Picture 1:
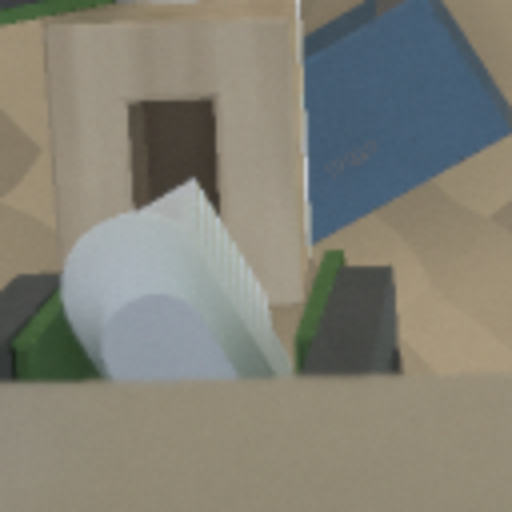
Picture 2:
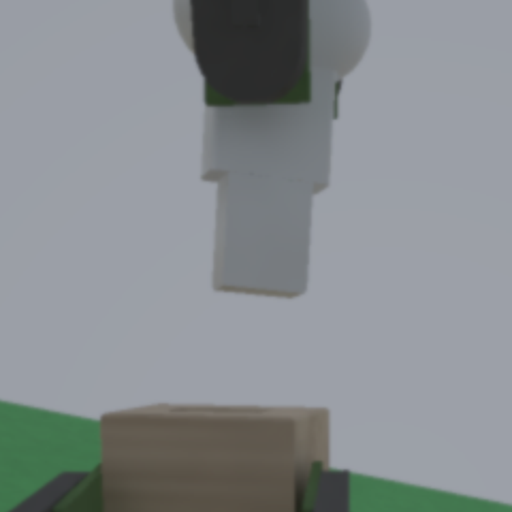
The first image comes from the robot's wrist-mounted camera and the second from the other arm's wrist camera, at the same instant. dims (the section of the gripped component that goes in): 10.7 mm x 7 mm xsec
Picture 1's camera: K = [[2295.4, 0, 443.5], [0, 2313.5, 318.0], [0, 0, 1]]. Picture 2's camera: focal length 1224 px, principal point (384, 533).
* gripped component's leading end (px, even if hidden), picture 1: (191, 258)
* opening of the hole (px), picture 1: (173, 167)
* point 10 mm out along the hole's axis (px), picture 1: (162, 190)
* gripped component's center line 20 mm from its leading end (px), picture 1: (197, 330)
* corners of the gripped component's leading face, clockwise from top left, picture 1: (119, 224), (194, 180), (261, 290), (187, 334)
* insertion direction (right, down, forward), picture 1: [-0.02, -0.25, 0.97]
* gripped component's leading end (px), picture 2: (258, 292)
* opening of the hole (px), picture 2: (220, 410)
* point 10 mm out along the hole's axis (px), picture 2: (220, 330)
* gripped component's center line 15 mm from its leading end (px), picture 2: (265, 171)
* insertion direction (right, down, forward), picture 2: [-0.01, 0.99, 0.17]
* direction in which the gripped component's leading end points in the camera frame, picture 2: [-0.06, 1.00, 0.07]
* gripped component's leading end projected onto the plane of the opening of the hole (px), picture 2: (259, 409)
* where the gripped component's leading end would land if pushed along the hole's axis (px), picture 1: (205, 218)
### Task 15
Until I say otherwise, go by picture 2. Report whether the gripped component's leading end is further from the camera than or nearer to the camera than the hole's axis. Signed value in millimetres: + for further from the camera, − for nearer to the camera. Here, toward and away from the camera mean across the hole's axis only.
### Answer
+1.1
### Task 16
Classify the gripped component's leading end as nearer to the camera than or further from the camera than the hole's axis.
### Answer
further
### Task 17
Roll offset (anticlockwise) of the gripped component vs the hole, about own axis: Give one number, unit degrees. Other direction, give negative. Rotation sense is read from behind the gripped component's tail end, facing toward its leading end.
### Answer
+28
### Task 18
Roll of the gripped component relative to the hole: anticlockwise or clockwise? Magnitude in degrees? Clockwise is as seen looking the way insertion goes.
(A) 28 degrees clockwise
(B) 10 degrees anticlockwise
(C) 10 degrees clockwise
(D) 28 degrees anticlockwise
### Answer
D
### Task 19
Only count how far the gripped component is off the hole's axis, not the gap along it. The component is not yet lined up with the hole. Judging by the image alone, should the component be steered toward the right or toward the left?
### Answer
Toward the left
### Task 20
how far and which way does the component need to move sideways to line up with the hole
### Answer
4.9 mm left
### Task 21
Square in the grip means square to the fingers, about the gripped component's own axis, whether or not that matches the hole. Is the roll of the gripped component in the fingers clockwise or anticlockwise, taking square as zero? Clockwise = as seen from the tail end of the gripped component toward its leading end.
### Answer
anticlockwise
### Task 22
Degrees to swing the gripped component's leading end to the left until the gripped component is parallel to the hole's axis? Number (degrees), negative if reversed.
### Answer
-3
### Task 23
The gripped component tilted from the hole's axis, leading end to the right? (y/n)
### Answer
no
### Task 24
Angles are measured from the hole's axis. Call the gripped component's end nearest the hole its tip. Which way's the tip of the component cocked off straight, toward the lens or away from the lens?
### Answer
Toward
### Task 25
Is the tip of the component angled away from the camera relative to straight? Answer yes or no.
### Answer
no
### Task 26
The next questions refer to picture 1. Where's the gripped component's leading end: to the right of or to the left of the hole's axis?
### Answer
right
